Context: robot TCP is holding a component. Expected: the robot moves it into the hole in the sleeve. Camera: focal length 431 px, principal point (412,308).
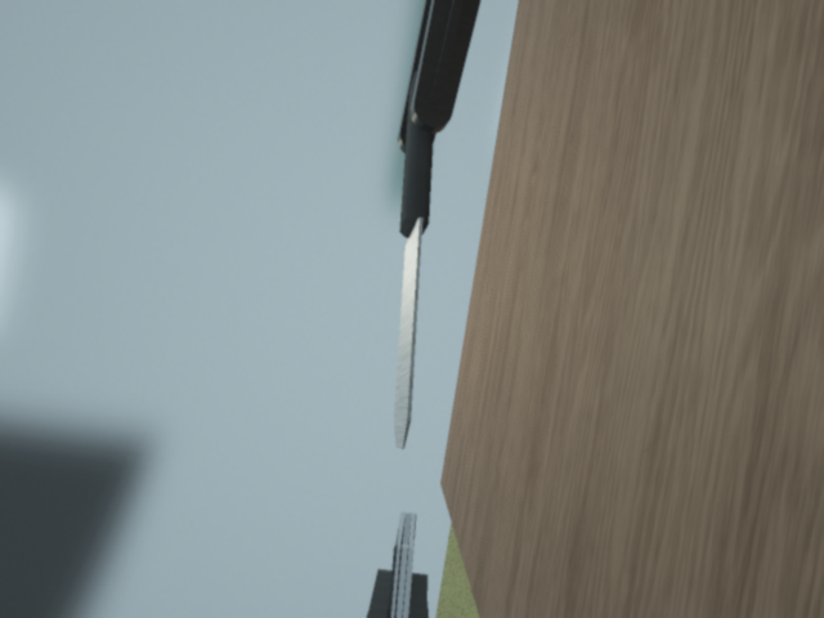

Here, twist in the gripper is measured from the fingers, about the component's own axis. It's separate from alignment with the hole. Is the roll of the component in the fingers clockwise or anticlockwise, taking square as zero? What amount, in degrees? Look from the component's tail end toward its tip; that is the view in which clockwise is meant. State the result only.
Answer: 4 deg clockwise

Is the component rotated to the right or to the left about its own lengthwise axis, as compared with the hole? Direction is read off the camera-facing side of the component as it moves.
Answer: Right

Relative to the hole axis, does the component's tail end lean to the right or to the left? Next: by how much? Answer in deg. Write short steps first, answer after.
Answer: Tip at (399,448)
50 mm back along its center line: (409,291)
If it were straight, that would be at (414,286)
The difference has a component of 4.5 px to the left
At about 3.06 px/mm, that's 4.5 / 3.06 = 1.5 mm
Its tail end leans asin(1.5 / 50) = 2° that way, so its tip points to the right
Answer: 2 deg left

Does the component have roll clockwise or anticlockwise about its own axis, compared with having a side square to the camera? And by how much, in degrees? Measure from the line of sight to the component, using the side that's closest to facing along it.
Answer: 10 deg anticlockwise

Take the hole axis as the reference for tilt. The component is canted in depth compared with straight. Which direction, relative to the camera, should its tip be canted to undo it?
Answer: Away from the camera

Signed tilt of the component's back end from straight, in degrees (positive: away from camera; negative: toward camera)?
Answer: +8°

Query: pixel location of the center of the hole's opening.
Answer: (406,527)

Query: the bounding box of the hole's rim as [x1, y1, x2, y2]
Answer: [400, 513, 411, 544]

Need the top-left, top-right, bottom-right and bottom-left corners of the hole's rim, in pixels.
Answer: (405,513), (411,514), (408,544), (400,543)

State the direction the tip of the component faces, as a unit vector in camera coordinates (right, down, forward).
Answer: [-0.06, 0.96, -0.27]

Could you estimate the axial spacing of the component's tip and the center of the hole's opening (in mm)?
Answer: 22.3

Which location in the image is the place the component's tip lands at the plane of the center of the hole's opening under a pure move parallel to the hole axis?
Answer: (392,525)

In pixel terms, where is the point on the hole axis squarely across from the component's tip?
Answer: (413,449)
